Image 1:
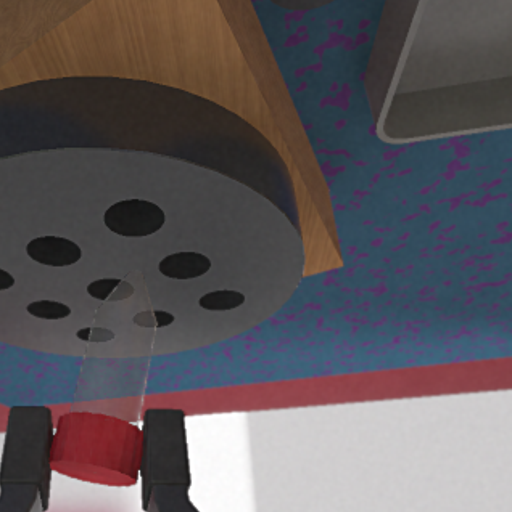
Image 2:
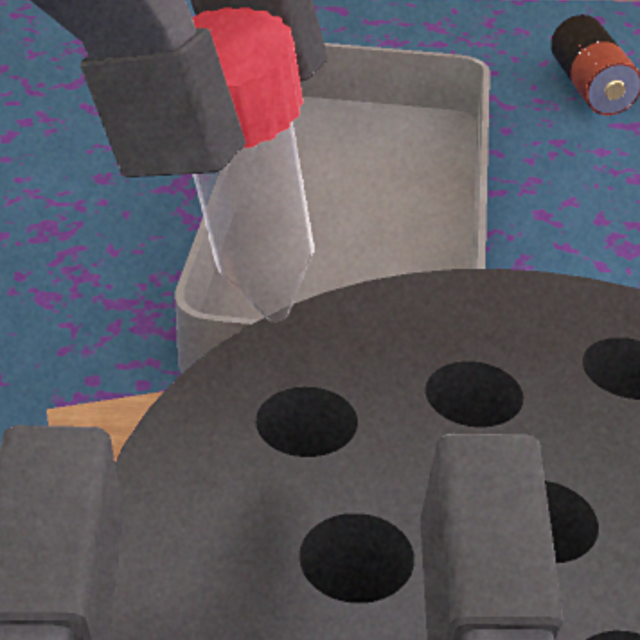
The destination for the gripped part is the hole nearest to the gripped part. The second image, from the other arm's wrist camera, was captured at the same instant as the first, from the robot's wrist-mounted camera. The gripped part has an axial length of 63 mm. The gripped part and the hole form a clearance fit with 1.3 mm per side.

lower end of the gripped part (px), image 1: (135, 274)
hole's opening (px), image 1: (134, 219)
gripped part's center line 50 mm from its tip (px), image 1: (102, 426)
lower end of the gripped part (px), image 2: (277, 313)
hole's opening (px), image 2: (306, 420)
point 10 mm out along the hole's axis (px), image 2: (308, 384)
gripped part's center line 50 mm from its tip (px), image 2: (234, 109)
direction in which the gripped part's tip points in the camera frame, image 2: [0.10, 0.72, 0.69]
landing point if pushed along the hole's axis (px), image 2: (276, 411)
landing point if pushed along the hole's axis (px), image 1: (135, 206)

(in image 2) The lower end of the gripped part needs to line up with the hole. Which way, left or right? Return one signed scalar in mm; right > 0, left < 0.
6.4

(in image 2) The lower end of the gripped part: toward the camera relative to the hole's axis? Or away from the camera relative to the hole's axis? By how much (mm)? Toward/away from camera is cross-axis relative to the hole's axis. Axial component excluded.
away, 2.6 mm

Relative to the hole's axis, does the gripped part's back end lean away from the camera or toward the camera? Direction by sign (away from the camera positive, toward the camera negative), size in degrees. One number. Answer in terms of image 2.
-8

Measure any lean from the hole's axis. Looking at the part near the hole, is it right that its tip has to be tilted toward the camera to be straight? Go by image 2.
Yes

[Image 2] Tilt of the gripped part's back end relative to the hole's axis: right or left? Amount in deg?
left, 9°
